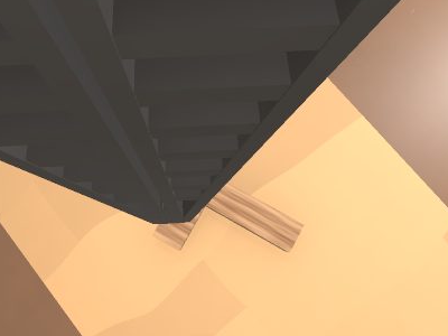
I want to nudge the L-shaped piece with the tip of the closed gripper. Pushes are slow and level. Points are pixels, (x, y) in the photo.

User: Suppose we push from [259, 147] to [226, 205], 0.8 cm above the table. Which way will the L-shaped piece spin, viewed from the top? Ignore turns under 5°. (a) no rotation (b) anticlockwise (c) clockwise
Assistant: a
